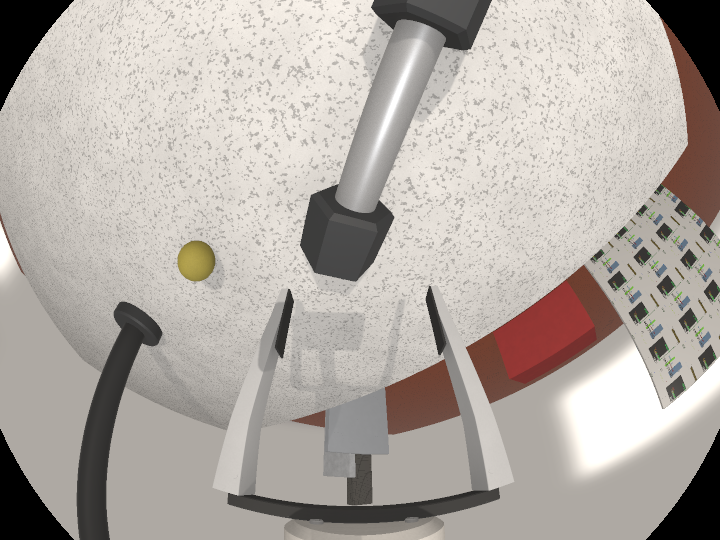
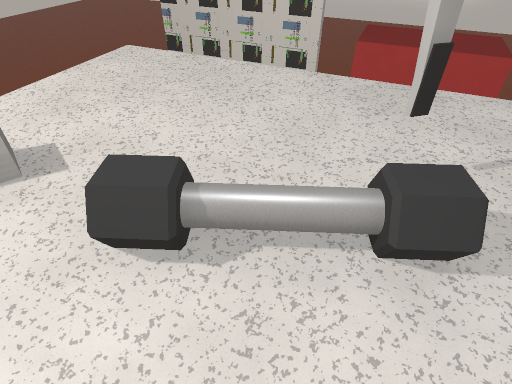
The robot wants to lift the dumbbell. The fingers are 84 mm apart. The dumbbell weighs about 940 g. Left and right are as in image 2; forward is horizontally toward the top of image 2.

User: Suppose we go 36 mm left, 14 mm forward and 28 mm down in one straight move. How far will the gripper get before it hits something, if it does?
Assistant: About 24 mm
